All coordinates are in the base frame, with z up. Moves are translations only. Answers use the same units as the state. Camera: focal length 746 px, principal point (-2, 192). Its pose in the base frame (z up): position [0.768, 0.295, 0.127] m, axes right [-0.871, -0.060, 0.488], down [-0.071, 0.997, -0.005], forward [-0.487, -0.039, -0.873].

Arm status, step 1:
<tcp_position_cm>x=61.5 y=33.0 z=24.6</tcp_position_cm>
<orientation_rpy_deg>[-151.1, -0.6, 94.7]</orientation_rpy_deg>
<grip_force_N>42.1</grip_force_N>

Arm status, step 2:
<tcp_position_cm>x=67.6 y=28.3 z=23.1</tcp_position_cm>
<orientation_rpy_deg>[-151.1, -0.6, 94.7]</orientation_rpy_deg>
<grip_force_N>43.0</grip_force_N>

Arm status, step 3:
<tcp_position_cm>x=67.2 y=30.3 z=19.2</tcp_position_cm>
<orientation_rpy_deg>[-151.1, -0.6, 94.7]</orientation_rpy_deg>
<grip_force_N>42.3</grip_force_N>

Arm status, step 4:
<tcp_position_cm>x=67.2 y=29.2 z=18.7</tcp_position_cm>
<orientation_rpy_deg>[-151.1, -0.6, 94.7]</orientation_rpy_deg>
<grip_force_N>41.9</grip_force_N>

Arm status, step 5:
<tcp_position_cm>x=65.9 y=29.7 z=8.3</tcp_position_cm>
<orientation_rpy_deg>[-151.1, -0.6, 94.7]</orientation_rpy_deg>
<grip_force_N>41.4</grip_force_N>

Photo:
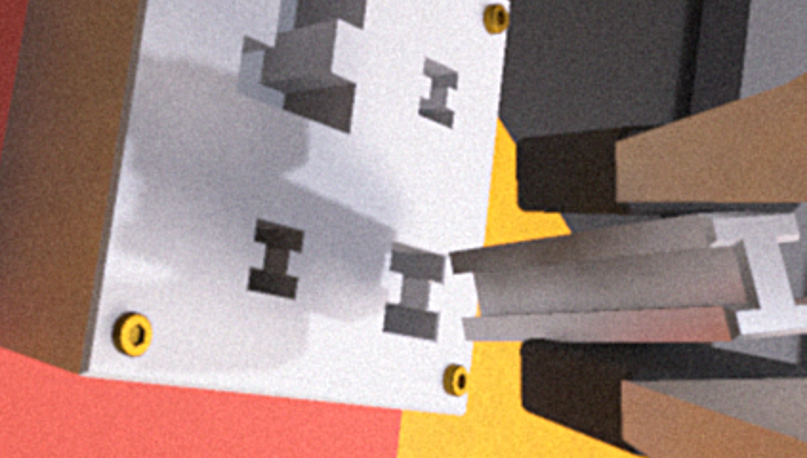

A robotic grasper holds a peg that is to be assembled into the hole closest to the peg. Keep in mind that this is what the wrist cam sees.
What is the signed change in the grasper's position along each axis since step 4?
x=-1.3 y=0.5 z=-10.4
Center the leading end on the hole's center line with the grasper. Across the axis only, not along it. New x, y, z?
x=66.0 y=29.8 z=8.3
